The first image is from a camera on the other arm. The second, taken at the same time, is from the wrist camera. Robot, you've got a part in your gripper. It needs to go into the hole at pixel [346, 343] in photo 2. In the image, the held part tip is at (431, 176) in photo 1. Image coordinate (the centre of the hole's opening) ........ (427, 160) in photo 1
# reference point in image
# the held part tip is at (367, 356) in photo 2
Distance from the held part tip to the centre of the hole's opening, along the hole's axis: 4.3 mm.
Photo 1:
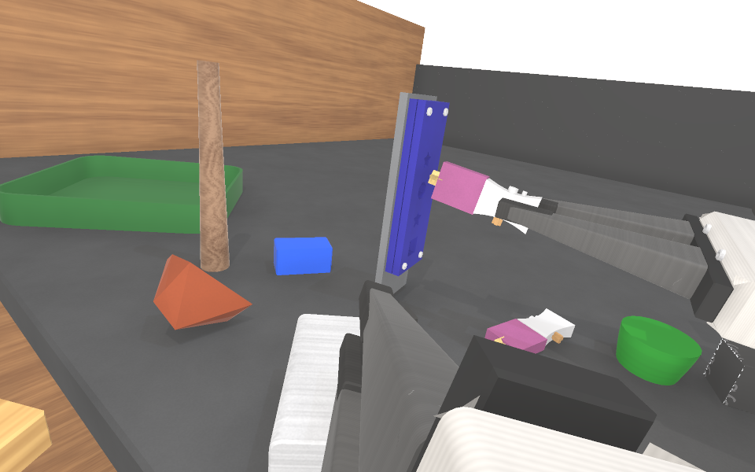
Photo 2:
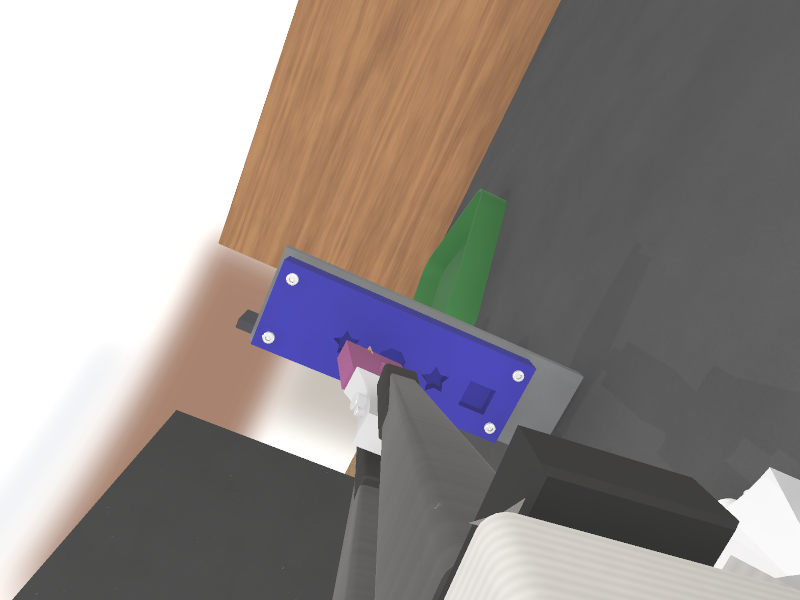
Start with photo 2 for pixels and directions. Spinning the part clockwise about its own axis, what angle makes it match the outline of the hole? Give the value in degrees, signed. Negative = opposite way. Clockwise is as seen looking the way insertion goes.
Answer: -4
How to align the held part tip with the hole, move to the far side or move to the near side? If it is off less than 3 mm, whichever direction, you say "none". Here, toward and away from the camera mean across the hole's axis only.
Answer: none
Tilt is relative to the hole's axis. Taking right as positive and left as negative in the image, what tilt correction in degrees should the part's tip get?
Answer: 9°
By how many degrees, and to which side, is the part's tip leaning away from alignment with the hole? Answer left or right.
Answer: 9 degrees, left
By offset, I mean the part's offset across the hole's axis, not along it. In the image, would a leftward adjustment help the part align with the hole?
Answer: Yes
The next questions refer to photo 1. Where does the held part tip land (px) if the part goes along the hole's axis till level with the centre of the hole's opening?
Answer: (424, 175)
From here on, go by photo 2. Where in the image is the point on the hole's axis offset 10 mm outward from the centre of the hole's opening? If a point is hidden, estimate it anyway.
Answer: (343, 352)
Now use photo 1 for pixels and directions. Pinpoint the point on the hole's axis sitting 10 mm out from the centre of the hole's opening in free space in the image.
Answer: (442, 163)
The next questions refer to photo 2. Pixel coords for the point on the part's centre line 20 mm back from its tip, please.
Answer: (374, 376)
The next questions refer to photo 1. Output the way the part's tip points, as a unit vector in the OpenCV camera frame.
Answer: [-0.86, -0.39, 0.33]
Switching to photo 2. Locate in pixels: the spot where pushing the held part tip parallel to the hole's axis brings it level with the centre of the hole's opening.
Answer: (368, 352)
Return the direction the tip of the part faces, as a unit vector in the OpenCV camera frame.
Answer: [-0.18, -0.23, 0.96]
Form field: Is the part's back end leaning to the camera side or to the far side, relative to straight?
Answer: The back end leans 2° to the camera side.
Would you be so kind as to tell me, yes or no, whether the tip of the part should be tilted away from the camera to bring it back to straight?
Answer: No
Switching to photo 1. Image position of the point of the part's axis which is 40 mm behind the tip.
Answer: (494, 200)
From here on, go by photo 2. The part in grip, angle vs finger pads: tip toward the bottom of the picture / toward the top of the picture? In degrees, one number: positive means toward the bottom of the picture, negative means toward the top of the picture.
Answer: 3
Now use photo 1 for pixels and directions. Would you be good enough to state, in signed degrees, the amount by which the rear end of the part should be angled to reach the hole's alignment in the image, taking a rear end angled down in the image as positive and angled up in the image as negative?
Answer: -7°
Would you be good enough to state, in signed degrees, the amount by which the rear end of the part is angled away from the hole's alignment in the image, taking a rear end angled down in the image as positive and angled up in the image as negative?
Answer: +7°
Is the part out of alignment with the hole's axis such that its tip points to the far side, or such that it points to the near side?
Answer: Near side
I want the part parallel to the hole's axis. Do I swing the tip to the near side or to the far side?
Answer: Far side
